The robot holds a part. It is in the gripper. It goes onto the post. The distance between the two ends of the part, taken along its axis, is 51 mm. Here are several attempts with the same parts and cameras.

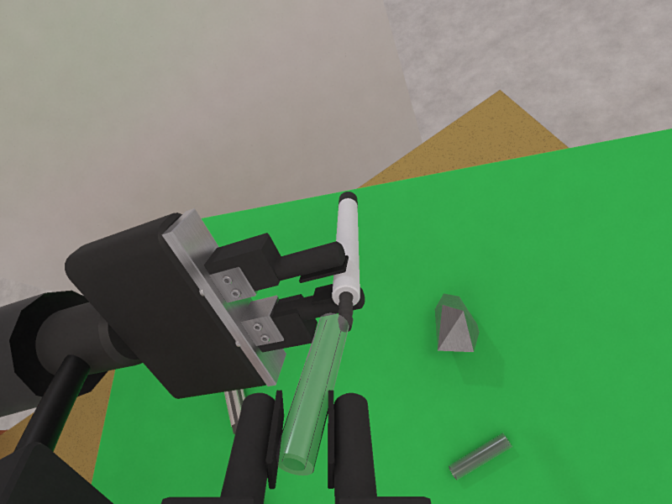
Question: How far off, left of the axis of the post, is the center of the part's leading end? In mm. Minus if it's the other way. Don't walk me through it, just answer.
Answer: 4
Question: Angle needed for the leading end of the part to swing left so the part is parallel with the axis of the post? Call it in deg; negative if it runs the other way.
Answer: 10
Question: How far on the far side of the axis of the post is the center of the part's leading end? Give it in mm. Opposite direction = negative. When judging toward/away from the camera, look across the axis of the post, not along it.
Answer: -4
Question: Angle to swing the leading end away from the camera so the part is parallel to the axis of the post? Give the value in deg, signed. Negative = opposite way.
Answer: 6

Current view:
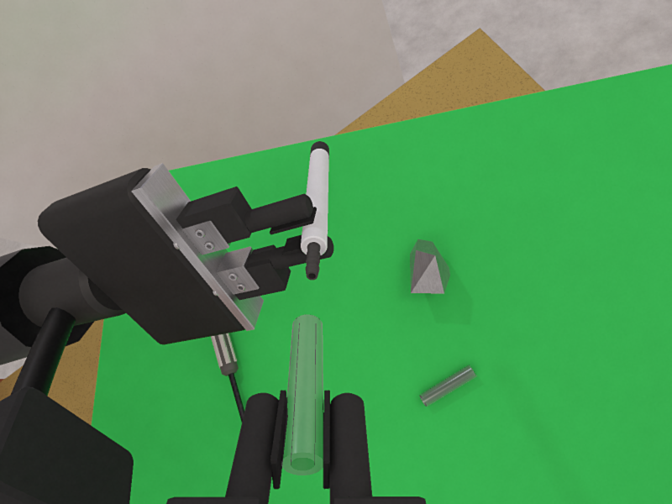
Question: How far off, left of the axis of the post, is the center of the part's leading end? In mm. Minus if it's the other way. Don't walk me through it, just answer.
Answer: 0
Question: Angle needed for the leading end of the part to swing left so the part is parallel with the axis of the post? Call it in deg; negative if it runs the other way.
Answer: -1
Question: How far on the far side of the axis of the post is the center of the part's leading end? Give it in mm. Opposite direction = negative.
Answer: 6
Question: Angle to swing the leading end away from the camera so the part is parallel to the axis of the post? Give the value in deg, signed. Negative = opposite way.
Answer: -5

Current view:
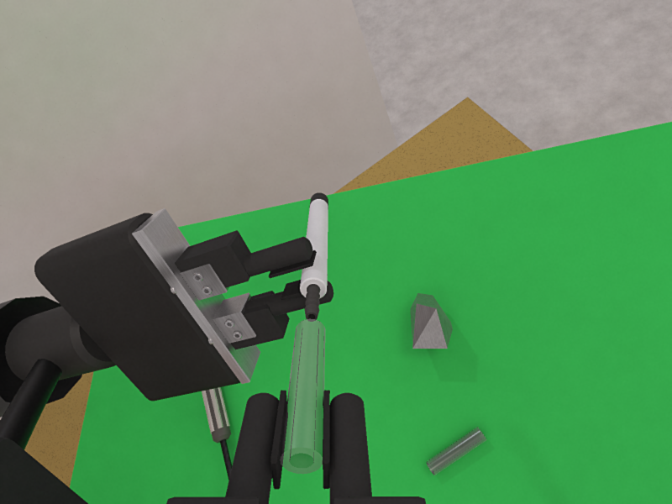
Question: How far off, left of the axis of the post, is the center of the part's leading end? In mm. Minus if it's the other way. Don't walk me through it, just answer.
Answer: 0
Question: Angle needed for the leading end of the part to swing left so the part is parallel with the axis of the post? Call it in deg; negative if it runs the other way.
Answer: 0
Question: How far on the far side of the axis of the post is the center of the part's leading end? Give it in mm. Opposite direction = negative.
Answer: 0
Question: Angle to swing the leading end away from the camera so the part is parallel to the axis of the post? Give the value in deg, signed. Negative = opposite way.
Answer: 0

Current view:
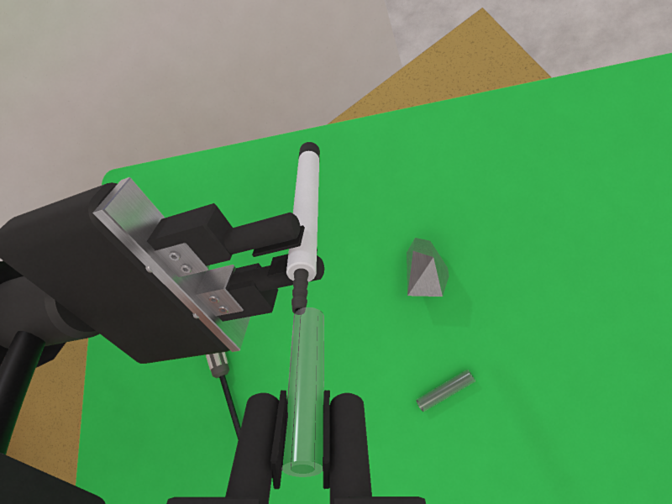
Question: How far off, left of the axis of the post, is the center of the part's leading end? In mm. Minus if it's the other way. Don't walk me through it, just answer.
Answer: -4
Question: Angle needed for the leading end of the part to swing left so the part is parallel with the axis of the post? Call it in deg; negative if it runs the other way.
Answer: 0
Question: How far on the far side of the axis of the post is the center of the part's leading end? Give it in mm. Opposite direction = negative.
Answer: 3
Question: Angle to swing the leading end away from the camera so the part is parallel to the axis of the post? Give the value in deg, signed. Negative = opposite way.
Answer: 0

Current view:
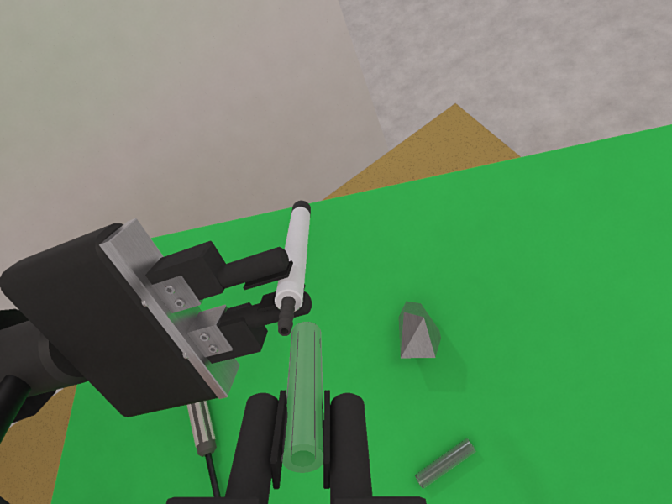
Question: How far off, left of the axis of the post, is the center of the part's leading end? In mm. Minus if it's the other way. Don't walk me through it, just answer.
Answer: -8
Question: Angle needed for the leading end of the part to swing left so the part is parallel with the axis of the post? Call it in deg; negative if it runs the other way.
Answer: -1
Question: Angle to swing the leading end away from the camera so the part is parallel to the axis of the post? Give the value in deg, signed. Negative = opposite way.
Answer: -2

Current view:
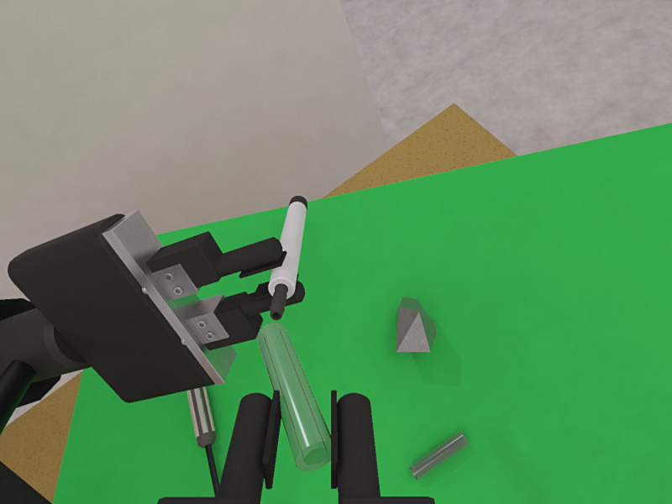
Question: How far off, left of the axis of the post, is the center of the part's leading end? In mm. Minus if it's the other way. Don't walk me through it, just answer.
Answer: 0
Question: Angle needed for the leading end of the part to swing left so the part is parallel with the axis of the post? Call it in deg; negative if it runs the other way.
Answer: -20
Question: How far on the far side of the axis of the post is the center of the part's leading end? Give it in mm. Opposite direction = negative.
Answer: 0

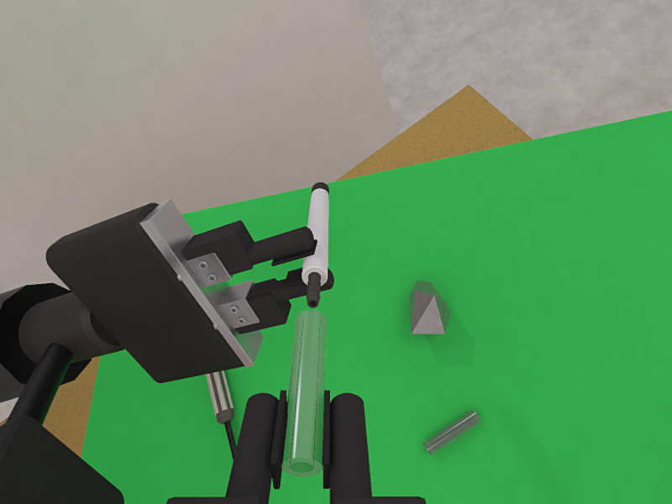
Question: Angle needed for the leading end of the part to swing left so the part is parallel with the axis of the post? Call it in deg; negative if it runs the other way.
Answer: 0
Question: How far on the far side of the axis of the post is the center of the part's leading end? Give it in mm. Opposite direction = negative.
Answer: -6
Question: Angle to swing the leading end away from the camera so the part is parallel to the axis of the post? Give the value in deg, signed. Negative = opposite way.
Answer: 8

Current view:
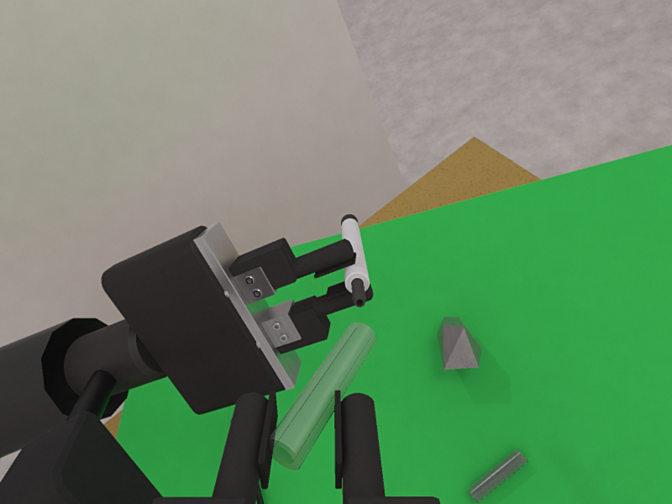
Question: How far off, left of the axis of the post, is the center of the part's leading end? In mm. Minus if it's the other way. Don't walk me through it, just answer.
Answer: 1
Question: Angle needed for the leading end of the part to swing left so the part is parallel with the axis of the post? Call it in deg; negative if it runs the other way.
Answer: 29
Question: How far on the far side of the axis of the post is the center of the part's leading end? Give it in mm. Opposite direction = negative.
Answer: -1
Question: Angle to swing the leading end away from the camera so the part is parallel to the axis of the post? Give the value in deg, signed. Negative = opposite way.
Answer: 7
